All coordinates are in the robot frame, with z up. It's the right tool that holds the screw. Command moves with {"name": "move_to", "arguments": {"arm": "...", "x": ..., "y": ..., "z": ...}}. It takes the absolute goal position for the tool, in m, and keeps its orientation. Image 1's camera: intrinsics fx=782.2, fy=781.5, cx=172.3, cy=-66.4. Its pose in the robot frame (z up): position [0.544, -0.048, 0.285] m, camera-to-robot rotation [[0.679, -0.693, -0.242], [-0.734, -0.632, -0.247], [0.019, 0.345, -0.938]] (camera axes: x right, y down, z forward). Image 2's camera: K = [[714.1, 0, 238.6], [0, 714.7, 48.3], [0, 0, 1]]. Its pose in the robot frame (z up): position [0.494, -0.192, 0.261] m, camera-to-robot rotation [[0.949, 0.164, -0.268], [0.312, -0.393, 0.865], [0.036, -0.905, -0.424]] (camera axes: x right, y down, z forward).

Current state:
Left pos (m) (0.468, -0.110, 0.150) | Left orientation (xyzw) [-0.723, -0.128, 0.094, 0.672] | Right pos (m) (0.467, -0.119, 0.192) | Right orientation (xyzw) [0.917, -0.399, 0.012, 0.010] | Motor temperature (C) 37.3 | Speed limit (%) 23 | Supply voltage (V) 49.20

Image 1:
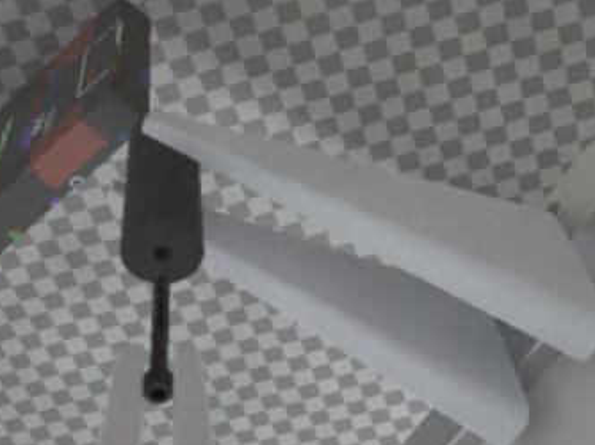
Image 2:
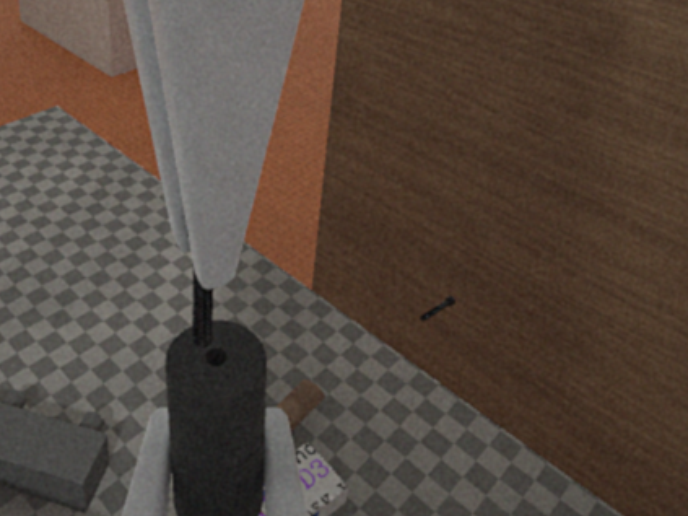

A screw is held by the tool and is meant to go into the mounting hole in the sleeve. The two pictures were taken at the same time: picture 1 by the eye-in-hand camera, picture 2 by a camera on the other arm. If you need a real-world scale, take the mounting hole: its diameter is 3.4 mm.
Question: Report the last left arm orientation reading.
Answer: [-0.723, -0.128, 0.094, 0.672]
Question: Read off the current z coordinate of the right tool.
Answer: 0.192 m
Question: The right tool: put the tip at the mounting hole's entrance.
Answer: {"name": "move_to", "arguments": {"arm": "right", "x": 0.469, "y": -0.118, "z": 0.188}}
